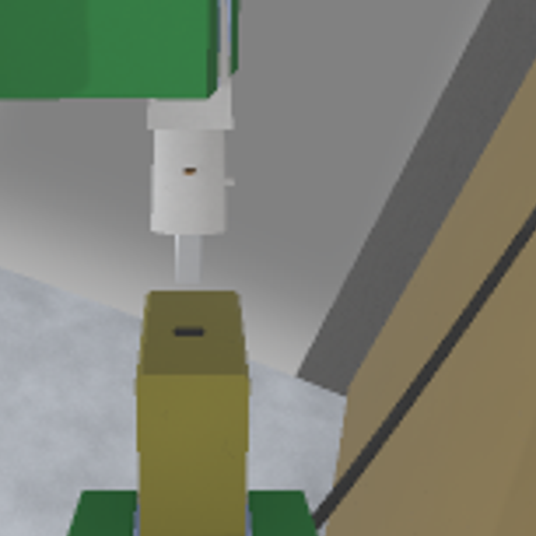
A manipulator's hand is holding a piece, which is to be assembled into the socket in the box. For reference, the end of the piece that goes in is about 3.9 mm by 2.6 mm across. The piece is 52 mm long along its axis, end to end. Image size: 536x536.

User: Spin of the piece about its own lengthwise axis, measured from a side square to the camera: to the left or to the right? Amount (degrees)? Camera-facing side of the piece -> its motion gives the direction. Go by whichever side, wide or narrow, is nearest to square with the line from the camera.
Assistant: Hard to tell from this view: probably between 20 degrees left and 40 degrees right. A closer look or another angle would help.

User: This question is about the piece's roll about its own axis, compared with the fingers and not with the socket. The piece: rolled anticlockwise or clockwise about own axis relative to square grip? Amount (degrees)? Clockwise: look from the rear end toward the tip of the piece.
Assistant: Can't tell exactly from this view: probably between 22 degrees clockwise and 38 degrees anticlockwise. I'd look again from closer, or from another side.

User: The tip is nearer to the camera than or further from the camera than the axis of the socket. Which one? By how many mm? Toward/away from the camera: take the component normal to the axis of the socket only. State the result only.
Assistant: 0 mm

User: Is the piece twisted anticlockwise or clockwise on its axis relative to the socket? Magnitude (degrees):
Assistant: Unclear from this view: probably between 17 degrees clockwise and 43 degrees anticlockwise. I'd look again from closer, or from another side.
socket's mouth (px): (188, 331)
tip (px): (188, 280)
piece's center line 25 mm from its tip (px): (189, 111)
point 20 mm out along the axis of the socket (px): (188, 201)
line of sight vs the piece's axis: 70 degrees
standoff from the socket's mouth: 8 mm
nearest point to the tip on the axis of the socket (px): (188, 281)
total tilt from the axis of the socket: 1 degree
